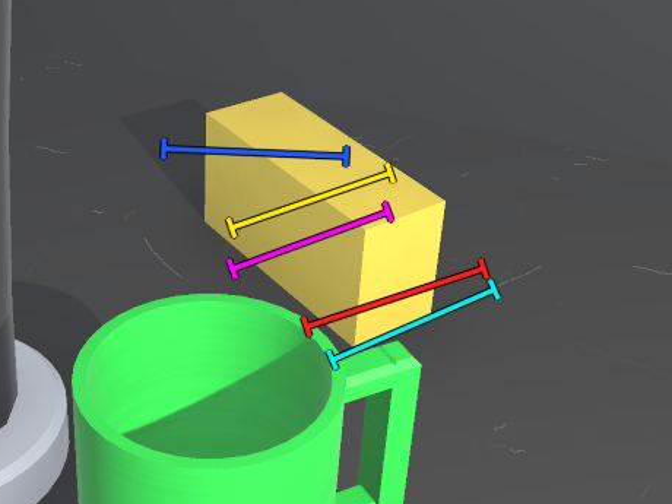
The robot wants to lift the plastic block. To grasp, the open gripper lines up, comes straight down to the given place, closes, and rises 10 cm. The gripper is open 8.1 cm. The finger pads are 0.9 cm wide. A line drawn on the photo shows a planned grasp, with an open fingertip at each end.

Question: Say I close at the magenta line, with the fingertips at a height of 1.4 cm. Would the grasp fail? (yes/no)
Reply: no
